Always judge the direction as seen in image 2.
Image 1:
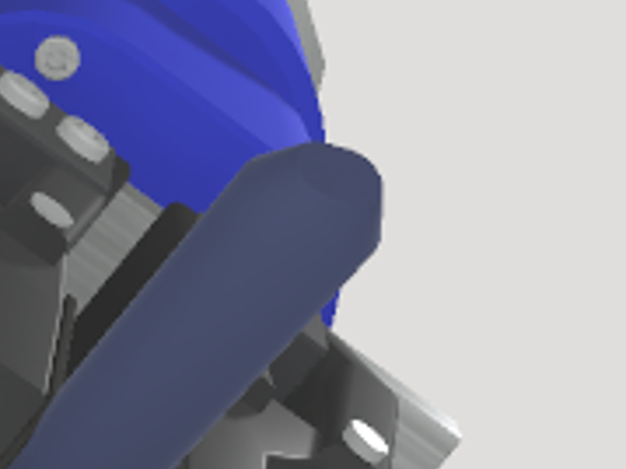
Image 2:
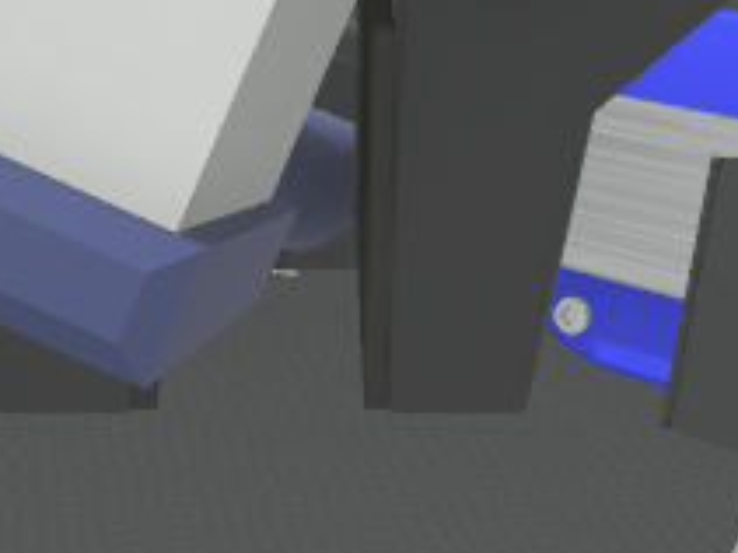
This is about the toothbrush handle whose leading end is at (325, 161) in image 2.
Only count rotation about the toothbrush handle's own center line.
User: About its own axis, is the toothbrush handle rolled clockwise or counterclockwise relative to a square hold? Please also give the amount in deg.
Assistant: Clockwise, 24°

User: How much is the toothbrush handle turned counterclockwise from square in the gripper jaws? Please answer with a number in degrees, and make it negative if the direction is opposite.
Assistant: -24
